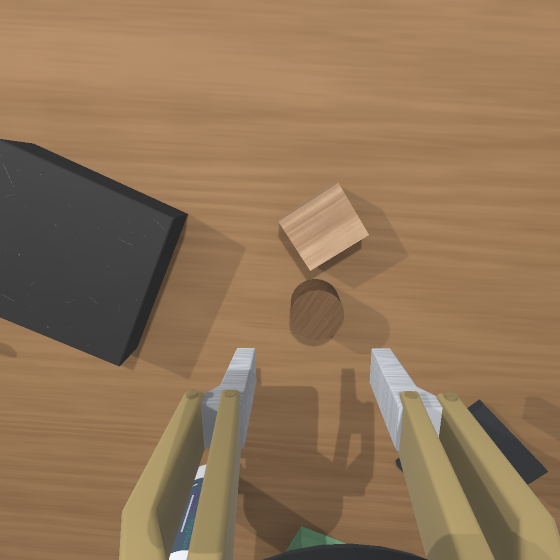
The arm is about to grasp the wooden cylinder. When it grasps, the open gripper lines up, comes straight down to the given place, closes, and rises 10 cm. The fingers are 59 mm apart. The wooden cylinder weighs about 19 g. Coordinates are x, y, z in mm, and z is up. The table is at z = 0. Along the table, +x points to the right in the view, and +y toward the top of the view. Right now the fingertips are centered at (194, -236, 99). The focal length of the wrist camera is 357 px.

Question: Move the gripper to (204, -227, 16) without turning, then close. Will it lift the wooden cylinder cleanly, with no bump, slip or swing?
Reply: Yes.

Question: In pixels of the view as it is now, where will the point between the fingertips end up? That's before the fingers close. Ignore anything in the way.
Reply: (321, 298)

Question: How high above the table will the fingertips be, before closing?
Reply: 16 mm

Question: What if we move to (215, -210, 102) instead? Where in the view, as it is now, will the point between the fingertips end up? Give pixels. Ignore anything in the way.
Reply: (358, 322)

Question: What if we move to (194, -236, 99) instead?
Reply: (313, 365)

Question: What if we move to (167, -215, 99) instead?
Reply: (260, 326)

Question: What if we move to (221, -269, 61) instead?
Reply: (351, 382)

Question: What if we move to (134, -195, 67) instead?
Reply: (207, 272)

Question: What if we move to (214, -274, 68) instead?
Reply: (340, 396)

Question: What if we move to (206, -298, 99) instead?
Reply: (332, 466)
